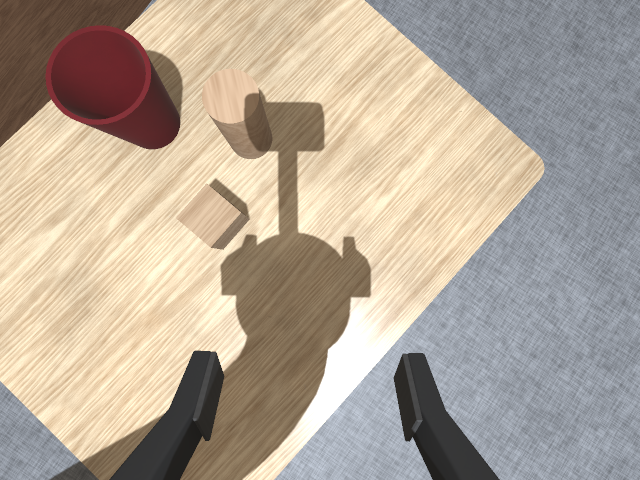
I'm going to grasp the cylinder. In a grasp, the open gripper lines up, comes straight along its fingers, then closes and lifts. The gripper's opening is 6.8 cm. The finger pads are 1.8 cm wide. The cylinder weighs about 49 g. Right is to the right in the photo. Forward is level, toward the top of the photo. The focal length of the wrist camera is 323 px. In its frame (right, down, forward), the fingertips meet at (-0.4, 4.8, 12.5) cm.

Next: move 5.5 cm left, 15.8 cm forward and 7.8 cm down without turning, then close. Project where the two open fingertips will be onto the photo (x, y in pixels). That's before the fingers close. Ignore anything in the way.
(175, 81) and (278, 84)

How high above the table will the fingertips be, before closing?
7.5 cm

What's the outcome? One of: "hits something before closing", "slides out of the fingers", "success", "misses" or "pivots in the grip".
success
